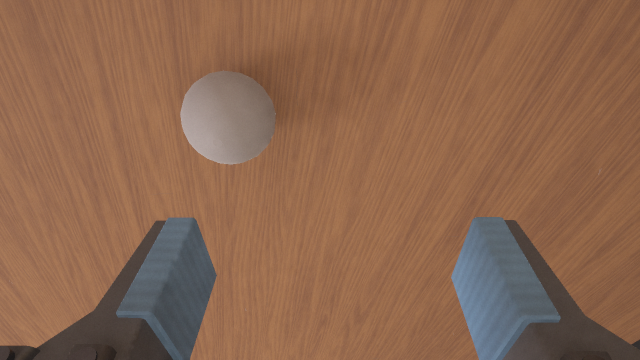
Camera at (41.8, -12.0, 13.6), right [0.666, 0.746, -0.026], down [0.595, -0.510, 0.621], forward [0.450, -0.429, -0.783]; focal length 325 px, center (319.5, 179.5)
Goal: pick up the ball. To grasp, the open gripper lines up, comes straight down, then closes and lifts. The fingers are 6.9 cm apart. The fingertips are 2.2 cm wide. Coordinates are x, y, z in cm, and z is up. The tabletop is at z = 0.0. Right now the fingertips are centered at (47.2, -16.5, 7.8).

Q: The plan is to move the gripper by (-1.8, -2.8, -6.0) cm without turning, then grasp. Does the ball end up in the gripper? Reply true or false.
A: true

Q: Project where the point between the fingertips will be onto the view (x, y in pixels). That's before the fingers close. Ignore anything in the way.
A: (255, 145)

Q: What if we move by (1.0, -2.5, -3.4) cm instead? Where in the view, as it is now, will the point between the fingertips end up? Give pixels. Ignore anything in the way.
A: (300, 221)

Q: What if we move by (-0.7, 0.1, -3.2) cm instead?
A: (321, 162)

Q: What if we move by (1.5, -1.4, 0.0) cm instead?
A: (328, 292)

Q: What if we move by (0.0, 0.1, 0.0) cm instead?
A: (334, 247)
